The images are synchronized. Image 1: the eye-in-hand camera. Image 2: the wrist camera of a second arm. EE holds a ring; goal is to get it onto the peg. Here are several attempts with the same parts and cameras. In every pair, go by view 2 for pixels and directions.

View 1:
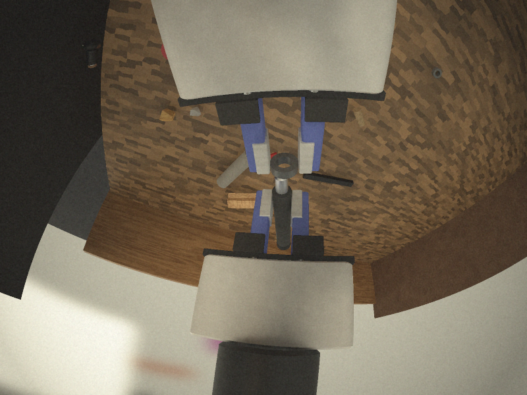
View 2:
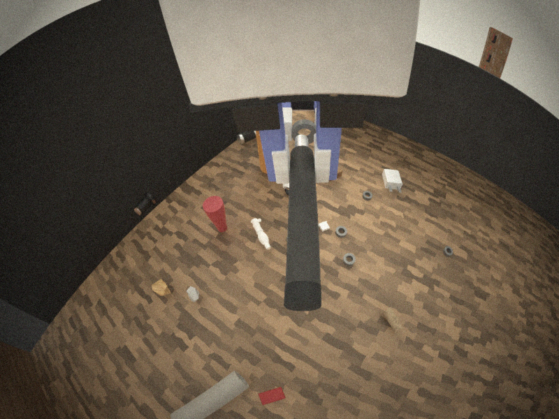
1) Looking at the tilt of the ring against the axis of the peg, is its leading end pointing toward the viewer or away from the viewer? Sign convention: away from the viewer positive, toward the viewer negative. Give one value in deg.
0

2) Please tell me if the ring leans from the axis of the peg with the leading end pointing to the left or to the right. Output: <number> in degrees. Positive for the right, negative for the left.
0

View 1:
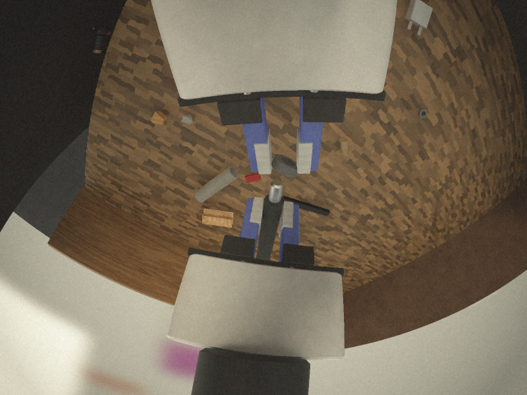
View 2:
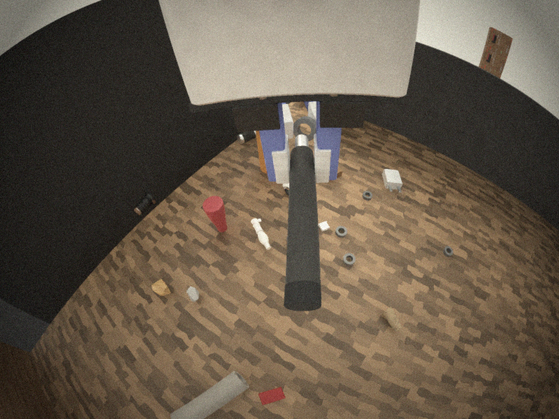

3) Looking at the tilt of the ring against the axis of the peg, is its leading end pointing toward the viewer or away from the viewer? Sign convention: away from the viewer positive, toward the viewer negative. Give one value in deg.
-16

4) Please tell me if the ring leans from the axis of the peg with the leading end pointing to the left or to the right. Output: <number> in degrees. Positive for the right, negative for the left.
-18

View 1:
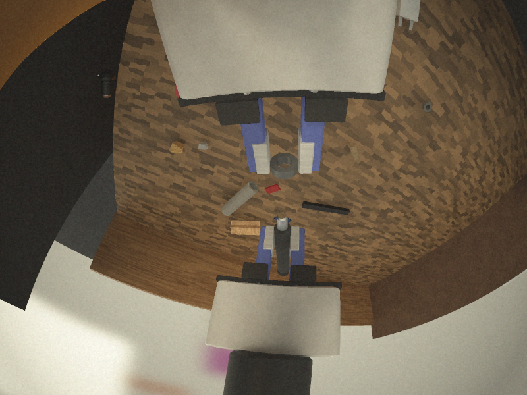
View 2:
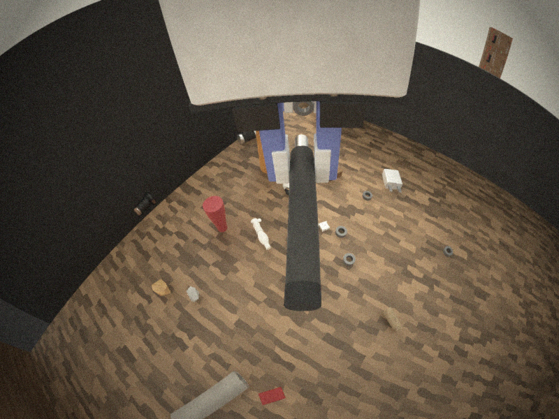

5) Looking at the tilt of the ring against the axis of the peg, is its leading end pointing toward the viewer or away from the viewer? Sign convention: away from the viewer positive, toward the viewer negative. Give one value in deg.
6

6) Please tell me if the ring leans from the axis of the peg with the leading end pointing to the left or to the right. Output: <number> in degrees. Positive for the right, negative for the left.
0

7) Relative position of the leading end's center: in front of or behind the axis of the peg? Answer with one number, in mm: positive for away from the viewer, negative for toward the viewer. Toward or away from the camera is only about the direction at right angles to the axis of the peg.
0.4

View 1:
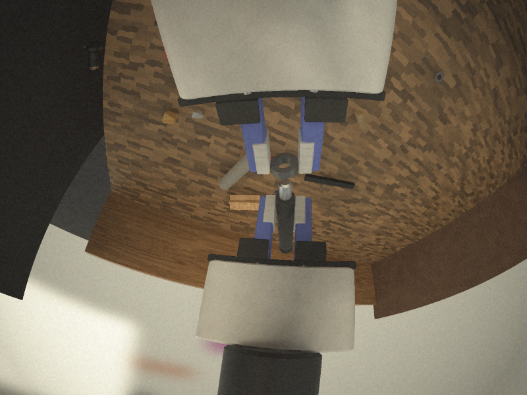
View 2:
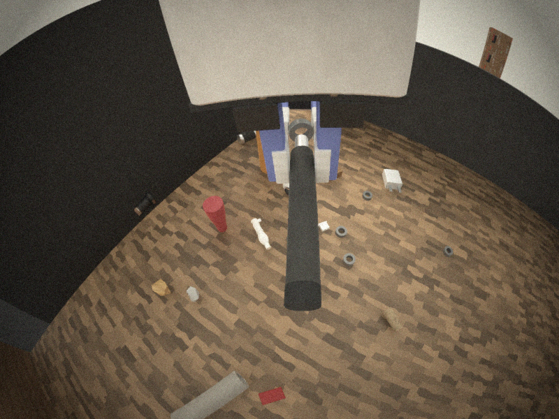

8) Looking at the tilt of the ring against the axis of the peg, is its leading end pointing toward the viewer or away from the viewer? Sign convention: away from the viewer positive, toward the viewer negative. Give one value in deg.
1

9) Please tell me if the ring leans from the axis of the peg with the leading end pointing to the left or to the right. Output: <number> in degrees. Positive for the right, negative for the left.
7

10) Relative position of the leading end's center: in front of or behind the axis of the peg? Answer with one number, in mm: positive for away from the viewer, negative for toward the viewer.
2.4

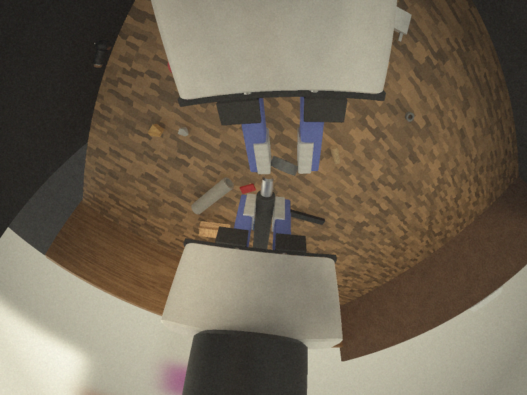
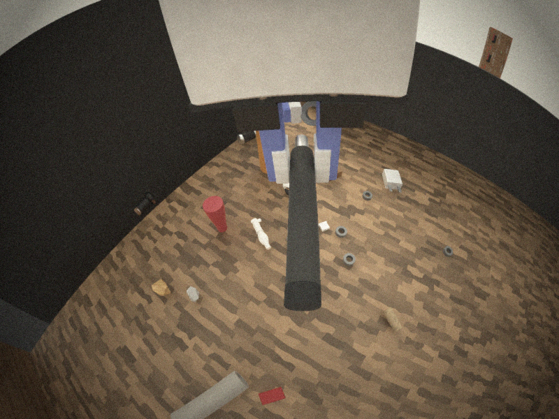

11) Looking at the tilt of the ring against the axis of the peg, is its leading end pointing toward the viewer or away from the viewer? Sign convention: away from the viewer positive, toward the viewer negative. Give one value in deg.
-27

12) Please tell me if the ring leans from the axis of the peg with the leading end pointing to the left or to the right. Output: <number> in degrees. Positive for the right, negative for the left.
-15

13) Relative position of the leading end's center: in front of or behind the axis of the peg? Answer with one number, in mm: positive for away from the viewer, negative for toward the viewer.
-13.4
